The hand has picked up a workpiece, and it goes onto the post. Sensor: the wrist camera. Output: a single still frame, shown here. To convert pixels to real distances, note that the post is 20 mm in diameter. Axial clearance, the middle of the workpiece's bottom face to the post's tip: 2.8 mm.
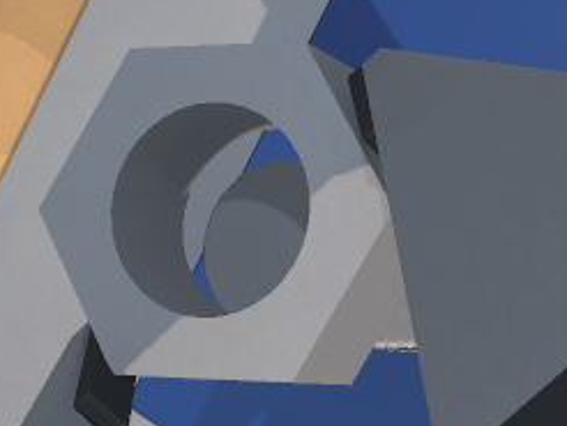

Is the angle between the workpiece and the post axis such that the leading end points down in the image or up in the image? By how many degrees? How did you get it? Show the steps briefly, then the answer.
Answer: Leading end at [273, 227]
10 mm back along its center line: [236, 216]
If it were straight, that would be at [230, 218]
The difference has a component of 2.6 px up in the image
At about 10.07 px/mm, that's 2.6 / 10.07 = 0.3 mm
Its back end leans asin(0.3 / 10) = 2° that way, so its leading end points down in the image
Final answer: Down, 2°

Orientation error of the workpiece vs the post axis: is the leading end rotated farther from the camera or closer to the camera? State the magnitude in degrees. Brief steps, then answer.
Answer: If it were straight, the workpiece would be seen about 26° from end-on
It's seen about 22° from end-on
Its back end leans 26 - 22 = 4° closer to the camera, so its leading end points farther from the camera
Final answer: Farther, 4°

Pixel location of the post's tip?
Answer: [280, 249]

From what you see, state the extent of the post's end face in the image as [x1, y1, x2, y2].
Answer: [205, 165, 359, 335]

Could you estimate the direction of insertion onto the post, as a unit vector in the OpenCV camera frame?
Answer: [0.44, 0.14, 0.89]

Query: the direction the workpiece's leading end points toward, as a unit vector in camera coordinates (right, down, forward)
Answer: [0.38, 0.16, 0.91]

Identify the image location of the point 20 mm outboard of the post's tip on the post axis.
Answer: [192, 234]

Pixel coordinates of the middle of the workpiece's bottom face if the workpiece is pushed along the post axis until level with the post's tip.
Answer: [284, 229]

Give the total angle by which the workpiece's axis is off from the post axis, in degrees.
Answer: 4°
